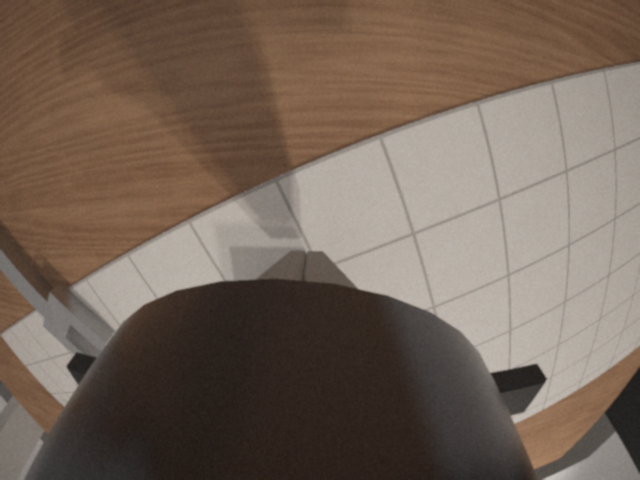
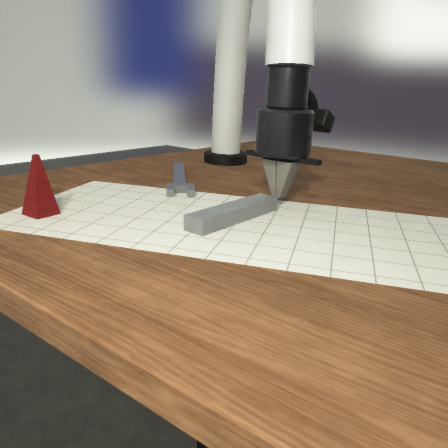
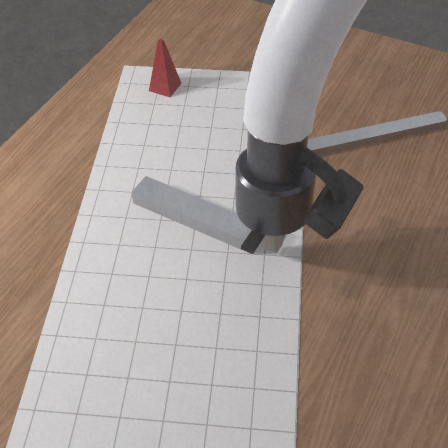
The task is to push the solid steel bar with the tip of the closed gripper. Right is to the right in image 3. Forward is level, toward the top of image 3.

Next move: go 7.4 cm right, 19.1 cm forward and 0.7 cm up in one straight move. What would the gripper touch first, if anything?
Nothing
